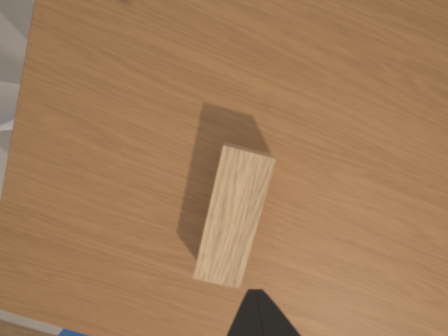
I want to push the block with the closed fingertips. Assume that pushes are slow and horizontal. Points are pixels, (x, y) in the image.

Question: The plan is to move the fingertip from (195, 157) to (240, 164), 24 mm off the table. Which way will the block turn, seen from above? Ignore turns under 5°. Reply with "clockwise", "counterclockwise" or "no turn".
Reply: clockwise
